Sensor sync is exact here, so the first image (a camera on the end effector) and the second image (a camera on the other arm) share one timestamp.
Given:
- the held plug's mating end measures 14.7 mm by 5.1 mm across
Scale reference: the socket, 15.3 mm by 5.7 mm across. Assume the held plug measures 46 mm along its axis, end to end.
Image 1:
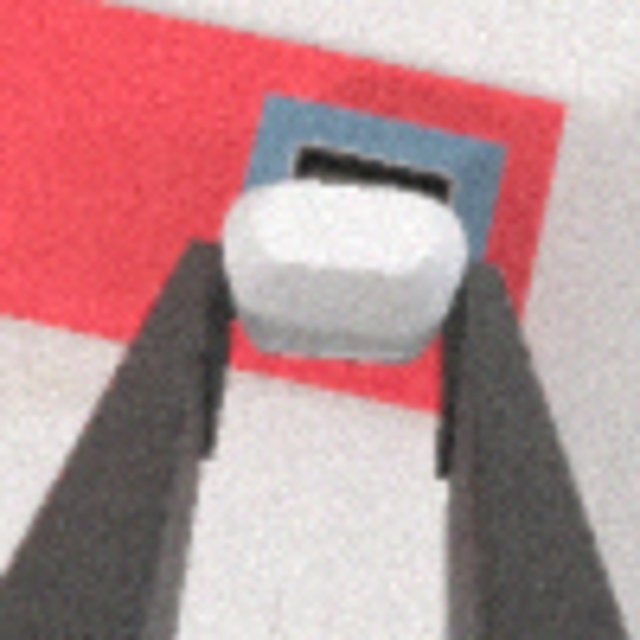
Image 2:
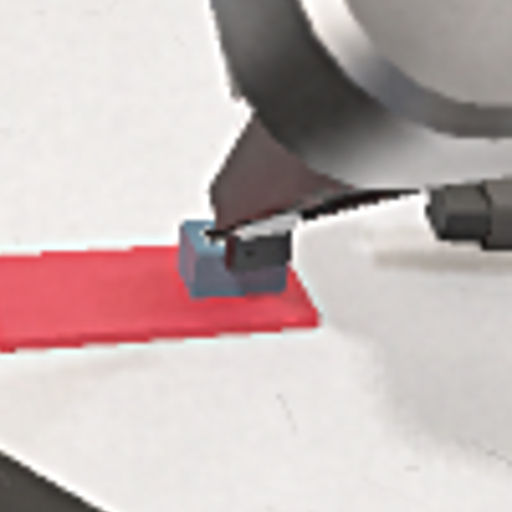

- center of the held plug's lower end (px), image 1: (336,332)
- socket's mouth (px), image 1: (370,187)
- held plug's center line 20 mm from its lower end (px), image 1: (339,294)
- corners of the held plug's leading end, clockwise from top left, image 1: (261,299), (416,312), (412,366), (256,353)
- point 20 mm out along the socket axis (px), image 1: (377,133)
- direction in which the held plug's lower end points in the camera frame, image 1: [0.02, 0.13, 0.99]
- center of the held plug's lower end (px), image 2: (255,264)
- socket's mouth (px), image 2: (236,234)
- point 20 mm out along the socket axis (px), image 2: (247,162)
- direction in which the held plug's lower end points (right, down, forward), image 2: [-0.11, 0.83, 0.54]
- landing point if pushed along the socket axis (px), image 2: (254,268)
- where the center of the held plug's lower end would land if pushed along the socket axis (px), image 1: (336,334)
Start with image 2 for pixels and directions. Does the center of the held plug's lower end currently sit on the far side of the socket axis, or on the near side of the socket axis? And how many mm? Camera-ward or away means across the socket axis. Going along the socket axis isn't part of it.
13.5 mm to the near side
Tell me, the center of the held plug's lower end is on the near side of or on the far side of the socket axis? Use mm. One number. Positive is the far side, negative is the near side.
-13.5
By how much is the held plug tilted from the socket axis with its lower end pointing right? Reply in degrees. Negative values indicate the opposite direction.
0
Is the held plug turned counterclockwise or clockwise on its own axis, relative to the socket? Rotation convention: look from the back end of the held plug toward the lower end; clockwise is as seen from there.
counterclockwise
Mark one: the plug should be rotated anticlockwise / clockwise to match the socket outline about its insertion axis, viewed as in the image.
clockwise
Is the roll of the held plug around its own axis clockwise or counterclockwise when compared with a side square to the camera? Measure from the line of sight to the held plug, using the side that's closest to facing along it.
counterclockwise
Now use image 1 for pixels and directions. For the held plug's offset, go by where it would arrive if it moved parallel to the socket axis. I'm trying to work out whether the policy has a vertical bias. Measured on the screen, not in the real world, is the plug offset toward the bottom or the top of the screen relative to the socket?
Bottom
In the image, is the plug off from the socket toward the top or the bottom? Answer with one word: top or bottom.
bottom
